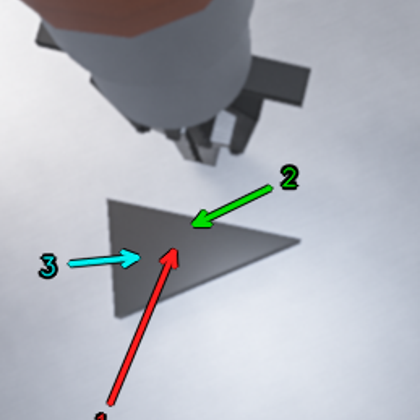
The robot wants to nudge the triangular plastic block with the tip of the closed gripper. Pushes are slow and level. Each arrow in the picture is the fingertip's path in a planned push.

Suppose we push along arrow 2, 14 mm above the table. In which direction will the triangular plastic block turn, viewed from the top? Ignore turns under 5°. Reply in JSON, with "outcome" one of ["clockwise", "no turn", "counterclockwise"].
{"outcome": "no turn"}
